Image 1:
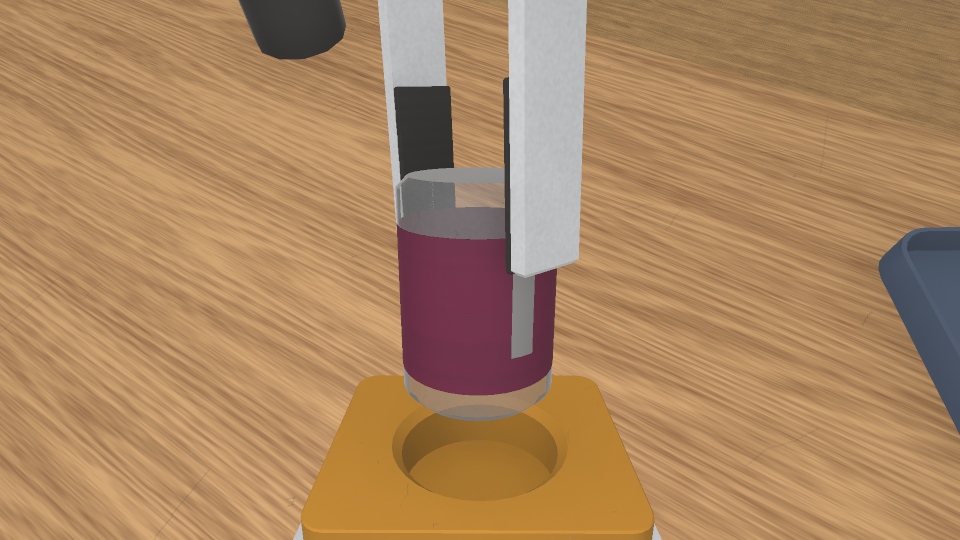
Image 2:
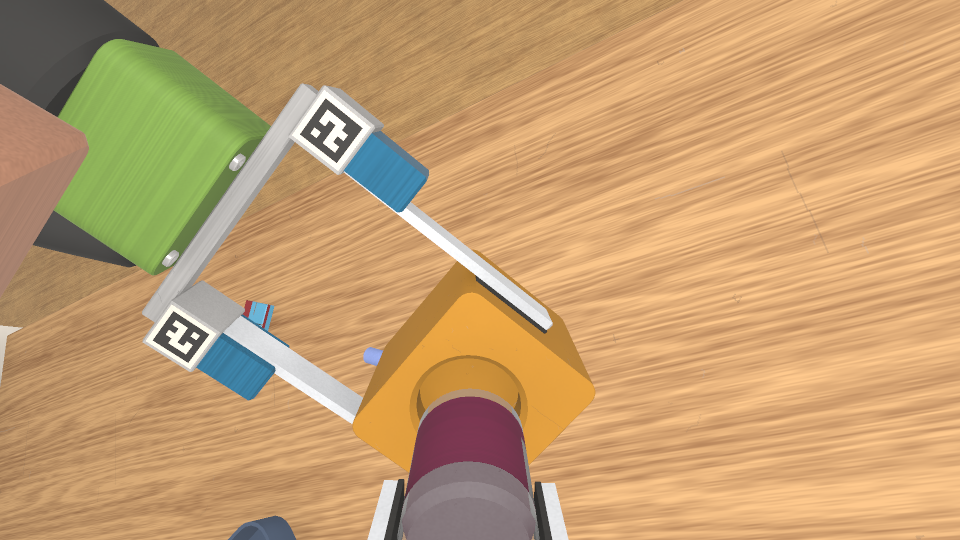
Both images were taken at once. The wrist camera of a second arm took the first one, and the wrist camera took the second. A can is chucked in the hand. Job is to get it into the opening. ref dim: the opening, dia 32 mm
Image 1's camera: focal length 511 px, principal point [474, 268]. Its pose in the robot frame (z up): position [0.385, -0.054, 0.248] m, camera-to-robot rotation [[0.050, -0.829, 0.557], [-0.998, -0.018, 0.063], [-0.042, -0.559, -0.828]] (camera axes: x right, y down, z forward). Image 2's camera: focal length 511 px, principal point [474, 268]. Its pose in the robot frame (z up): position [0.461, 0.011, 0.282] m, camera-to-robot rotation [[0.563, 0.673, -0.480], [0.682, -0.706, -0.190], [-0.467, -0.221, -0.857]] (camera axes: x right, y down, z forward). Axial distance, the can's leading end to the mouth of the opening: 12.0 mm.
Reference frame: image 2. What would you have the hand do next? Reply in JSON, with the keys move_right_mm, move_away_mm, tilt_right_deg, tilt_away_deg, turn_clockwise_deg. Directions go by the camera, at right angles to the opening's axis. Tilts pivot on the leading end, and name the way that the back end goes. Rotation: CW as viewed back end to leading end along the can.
{"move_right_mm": -0.7, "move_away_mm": 0.0, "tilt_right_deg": 0, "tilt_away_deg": 0, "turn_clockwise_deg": 0}
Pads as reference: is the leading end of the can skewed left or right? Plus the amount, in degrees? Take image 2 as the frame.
0 degrees
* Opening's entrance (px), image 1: [479, 438]
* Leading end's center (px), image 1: [477, 385]
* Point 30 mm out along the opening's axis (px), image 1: [479, 301]
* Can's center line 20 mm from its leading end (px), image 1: [477, 290]
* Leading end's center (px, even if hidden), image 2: [470, 432]
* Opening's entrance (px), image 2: [468, 409]
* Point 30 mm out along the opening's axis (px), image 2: [466, 473]
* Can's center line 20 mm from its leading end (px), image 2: [469, 479]
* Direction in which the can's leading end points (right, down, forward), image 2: [0.00, -0.26, 0.97]
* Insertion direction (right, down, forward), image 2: [0.00, -0.26, 0.97]
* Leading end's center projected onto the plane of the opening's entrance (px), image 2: [470, 409]
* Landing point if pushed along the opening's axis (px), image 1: [477, 436]
